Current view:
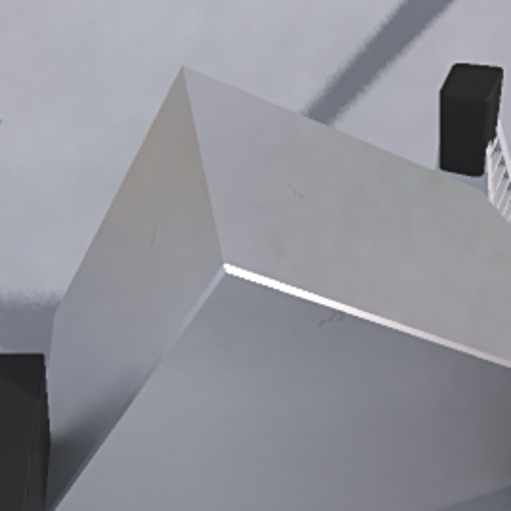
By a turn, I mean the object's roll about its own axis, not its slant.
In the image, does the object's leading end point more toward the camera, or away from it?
away
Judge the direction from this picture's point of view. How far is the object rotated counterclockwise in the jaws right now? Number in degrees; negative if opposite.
-22
